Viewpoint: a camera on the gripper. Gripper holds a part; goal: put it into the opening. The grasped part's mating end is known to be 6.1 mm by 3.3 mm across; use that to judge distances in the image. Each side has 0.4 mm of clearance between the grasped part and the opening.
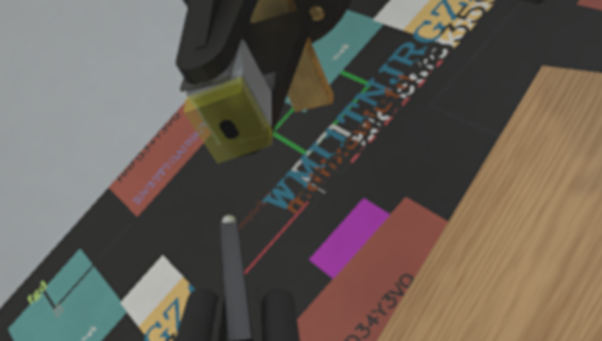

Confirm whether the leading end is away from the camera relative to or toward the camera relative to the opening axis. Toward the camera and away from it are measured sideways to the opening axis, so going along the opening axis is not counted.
away
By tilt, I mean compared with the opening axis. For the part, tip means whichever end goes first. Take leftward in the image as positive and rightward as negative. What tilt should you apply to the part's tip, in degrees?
-5.7°
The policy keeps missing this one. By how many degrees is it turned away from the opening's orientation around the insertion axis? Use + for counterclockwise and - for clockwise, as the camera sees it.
-21.5°
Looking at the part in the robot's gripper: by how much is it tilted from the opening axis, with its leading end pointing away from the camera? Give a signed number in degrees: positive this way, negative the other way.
0.7
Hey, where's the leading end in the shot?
(229, 223)
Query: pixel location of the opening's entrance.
(228, 129)
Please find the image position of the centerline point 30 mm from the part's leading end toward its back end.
(239, 325)
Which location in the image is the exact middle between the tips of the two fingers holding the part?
(240, 322)
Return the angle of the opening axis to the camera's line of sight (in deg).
40.4 deg
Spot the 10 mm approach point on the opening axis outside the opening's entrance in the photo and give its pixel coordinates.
(227, 155)
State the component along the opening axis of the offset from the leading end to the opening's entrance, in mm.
24 mm
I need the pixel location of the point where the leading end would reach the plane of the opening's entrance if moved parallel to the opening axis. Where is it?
(231, 155)
